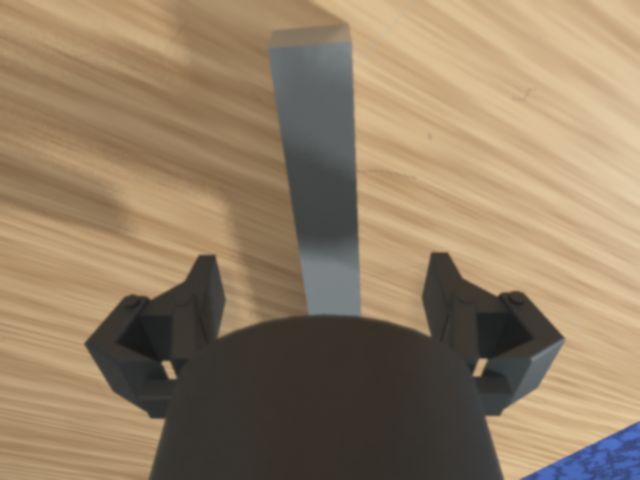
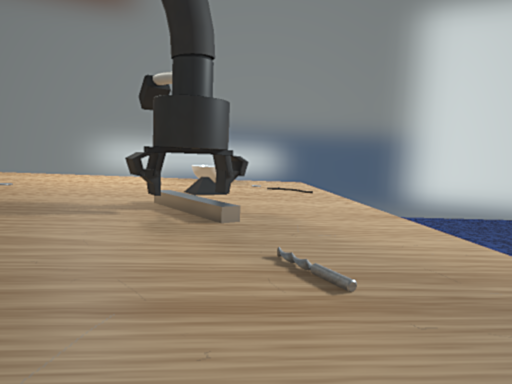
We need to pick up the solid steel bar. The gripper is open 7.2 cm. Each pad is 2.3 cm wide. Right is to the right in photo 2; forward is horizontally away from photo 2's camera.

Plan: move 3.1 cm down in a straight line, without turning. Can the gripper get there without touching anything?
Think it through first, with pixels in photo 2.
Path of the gripper's tip: [190, 193] to [189, 222]
Height above the table: 1.9 cm to -1.2 cm
After 1.9 cm, a finger hits the table at [224, 211].
Answer: No.
